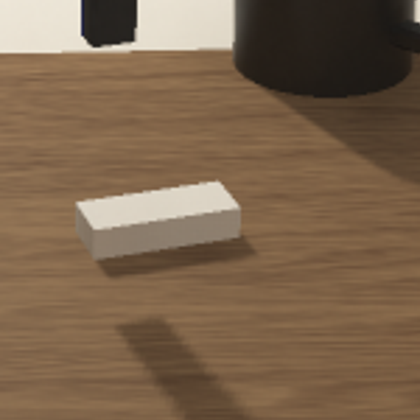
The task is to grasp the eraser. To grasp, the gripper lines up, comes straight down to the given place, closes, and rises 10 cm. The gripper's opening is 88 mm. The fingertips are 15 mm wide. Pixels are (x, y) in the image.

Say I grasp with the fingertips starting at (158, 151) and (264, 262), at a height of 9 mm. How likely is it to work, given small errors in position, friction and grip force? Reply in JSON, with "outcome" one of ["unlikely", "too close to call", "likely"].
{"outcome": "too close to call"}
